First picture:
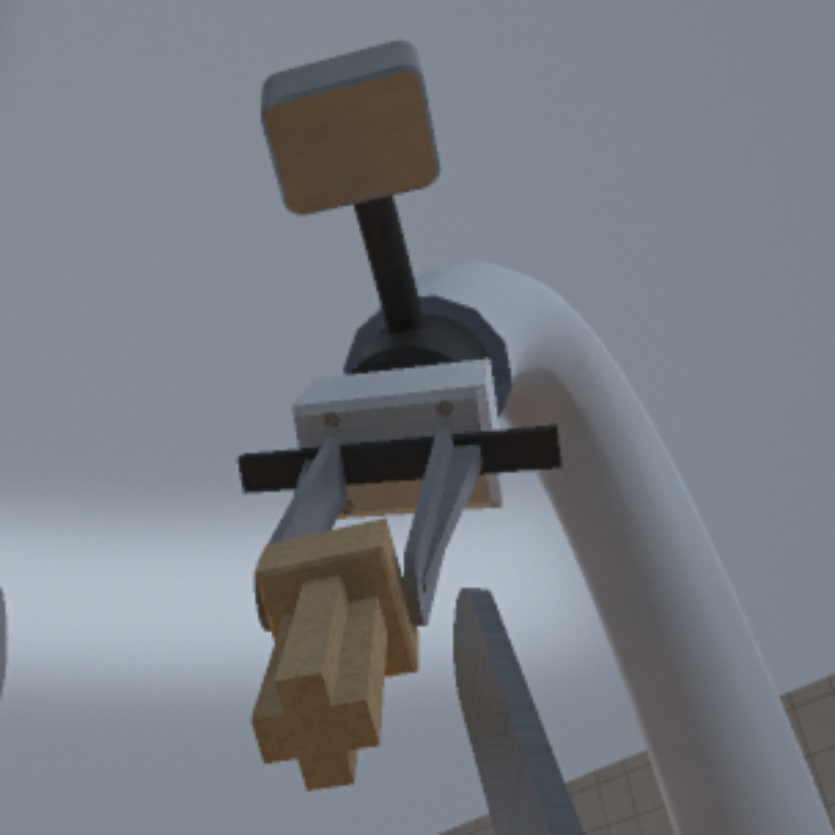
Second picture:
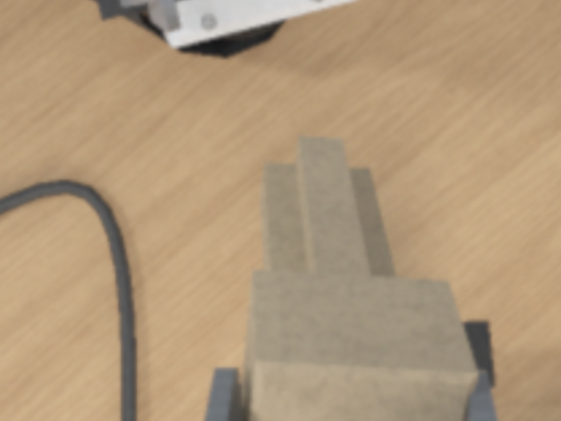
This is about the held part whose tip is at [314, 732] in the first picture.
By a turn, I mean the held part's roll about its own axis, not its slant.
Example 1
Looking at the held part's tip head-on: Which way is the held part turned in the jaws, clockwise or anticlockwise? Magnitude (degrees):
Anticlockwise, 7 degrees

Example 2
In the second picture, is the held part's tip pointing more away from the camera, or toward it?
Away
